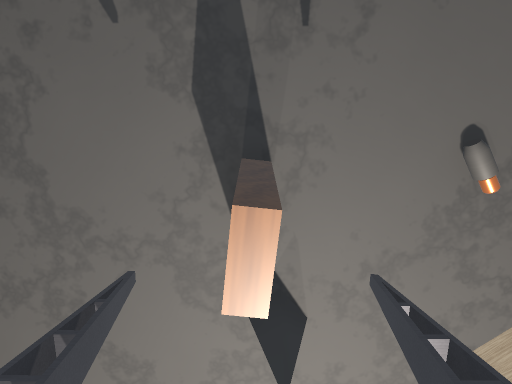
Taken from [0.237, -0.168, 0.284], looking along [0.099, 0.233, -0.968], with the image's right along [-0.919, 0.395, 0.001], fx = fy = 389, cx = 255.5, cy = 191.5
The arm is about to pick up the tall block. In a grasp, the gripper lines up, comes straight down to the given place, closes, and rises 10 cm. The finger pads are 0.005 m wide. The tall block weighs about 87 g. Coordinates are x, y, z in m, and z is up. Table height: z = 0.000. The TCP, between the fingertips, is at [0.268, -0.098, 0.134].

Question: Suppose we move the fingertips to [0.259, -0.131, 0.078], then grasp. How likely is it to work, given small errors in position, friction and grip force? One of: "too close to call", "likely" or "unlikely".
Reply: too close to call

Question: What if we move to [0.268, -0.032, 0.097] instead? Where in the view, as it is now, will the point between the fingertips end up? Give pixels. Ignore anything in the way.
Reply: [300, 346]

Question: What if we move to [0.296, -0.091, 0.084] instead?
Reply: [212, 264]

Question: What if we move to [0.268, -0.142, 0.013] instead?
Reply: [228, 143]

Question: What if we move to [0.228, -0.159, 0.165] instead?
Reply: [294, 106]

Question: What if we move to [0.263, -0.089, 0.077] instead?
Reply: [267, 240]

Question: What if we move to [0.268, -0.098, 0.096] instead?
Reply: [253, 243]
